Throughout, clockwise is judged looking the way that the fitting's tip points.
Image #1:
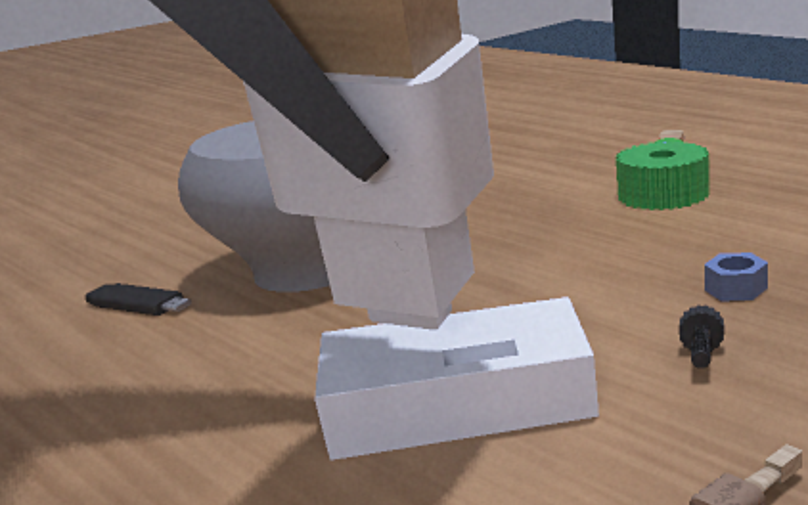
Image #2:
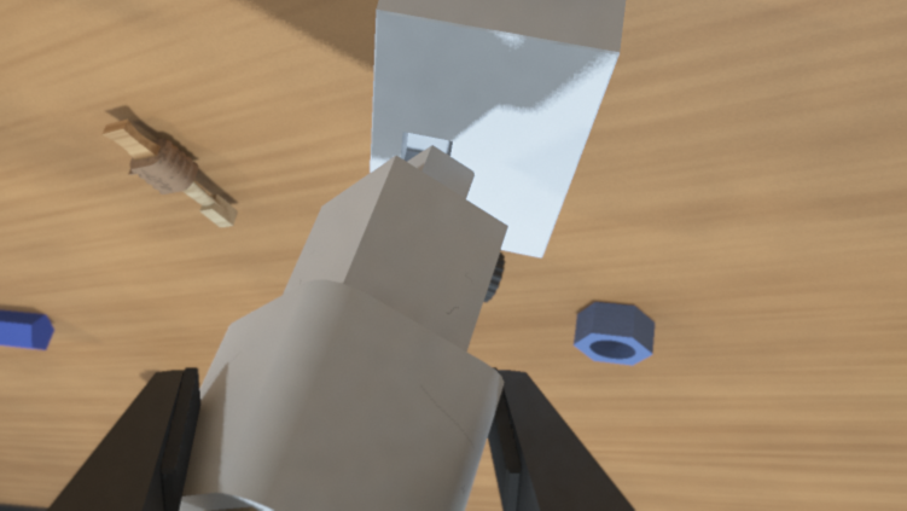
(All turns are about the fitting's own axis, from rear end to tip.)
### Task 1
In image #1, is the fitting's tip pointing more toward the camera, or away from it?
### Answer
Away
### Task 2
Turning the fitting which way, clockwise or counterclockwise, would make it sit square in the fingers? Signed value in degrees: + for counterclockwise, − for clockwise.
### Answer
27.6
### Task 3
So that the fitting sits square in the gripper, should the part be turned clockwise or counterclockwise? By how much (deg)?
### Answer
27.6° counterclockwise
